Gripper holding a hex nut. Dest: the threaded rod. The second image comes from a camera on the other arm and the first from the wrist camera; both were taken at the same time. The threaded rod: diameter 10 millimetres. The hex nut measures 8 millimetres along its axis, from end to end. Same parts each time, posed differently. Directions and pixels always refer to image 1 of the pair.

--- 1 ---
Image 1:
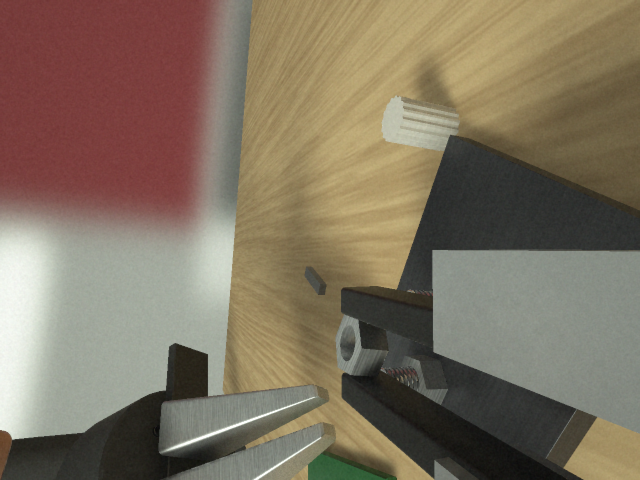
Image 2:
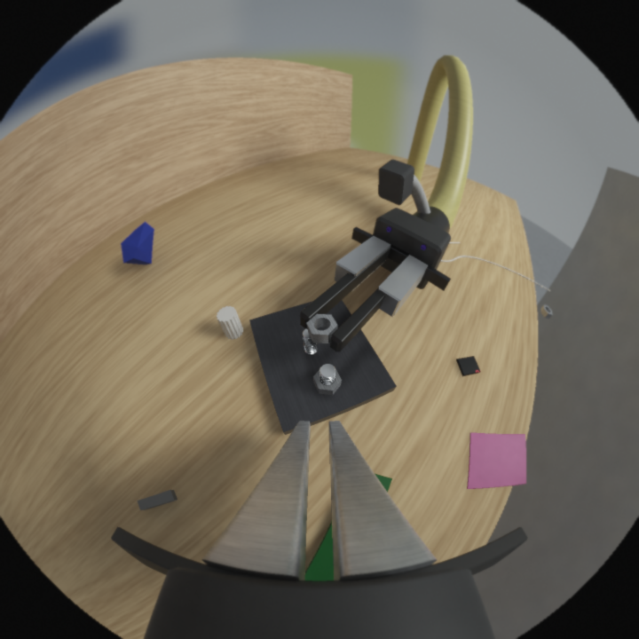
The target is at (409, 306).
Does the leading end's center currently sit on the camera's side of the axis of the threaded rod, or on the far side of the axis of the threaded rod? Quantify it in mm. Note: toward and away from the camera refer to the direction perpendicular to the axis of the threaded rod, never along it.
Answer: far side, 2.6 mm

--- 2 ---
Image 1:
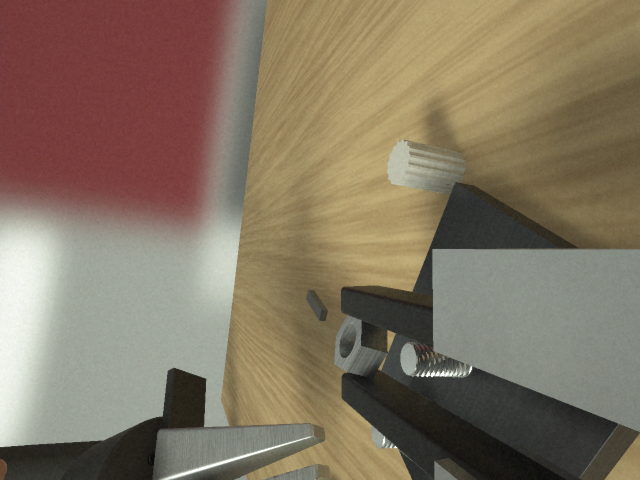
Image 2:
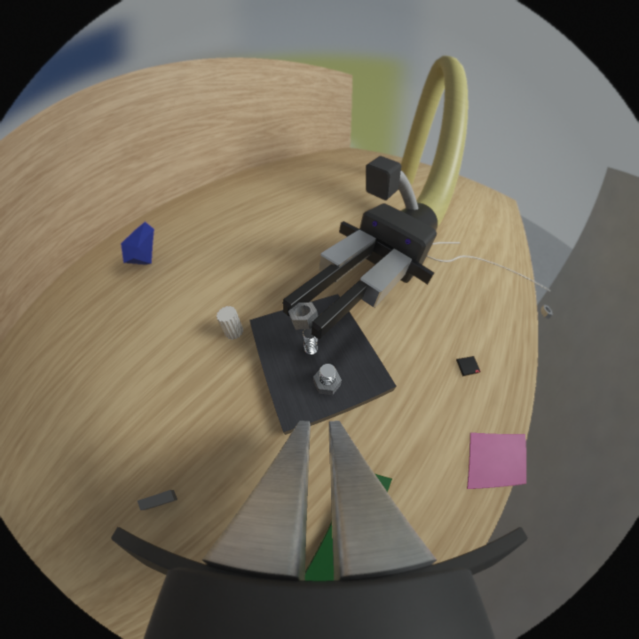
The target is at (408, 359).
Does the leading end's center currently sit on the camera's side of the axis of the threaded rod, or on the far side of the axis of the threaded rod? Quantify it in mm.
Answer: far side, 0.2 mm

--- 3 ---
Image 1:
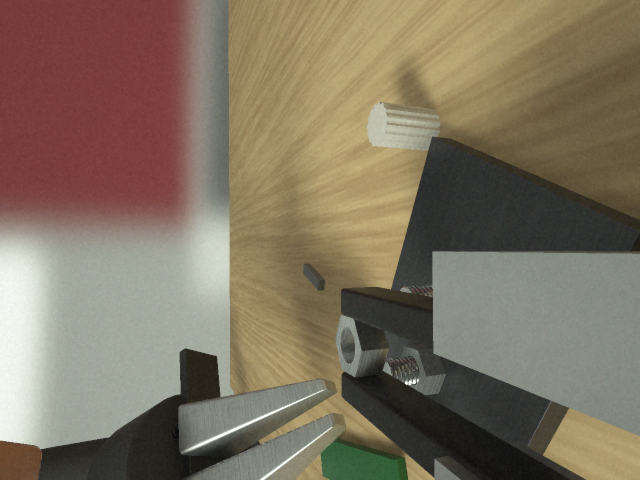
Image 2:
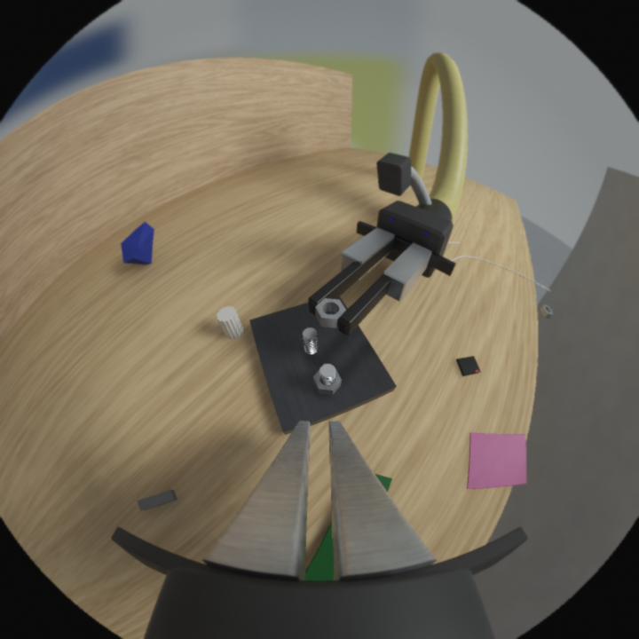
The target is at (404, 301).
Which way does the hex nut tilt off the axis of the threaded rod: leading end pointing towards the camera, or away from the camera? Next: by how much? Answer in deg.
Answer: 0 degrees
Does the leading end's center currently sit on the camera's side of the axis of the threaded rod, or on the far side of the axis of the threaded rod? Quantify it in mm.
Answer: camera's side, 6.5 mm
